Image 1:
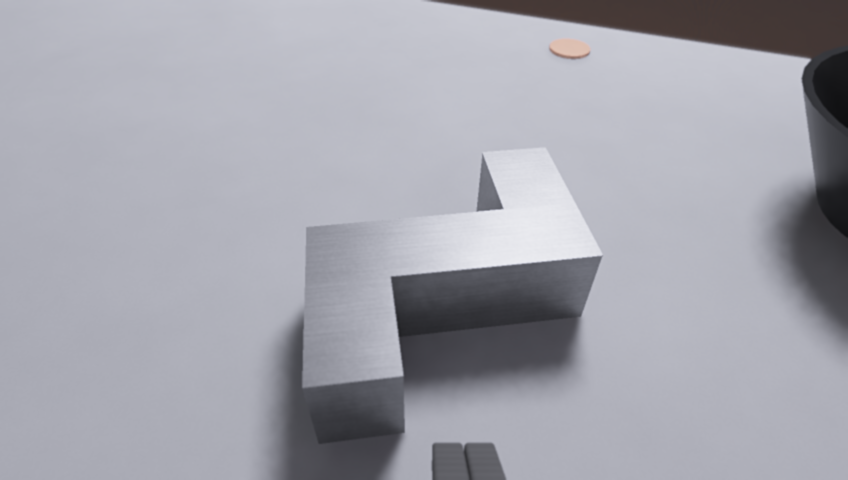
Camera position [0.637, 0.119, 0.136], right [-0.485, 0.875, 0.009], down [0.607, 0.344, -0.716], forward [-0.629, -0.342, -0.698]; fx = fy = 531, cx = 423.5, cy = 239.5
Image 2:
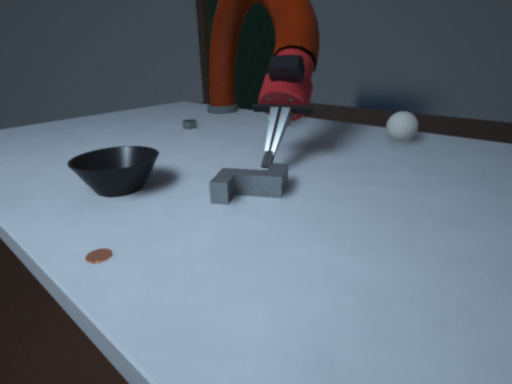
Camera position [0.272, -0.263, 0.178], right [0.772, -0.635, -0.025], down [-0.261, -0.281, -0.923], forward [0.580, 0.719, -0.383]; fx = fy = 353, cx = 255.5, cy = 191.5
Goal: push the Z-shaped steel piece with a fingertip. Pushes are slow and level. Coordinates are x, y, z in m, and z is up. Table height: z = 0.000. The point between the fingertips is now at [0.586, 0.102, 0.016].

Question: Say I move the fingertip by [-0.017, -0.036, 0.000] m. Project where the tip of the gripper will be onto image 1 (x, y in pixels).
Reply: [369, 339]

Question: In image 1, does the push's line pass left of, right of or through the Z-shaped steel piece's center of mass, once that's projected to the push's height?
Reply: Left of it

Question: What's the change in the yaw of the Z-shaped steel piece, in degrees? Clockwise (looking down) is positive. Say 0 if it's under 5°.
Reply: 19

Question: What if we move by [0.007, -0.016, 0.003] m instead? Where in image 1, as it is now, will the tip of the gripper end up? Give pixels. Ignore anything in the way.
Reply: [386, 444]
